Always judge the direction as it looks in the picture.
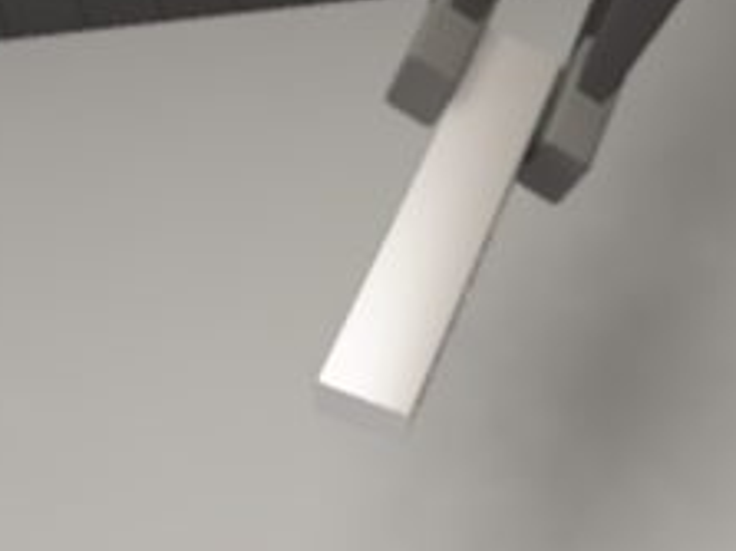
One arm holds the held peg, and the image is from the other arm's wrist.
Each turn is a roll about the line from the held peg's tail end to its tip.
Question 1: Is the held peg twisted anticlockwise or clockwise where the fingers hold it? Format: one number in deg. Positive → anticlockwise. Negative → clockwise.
+13
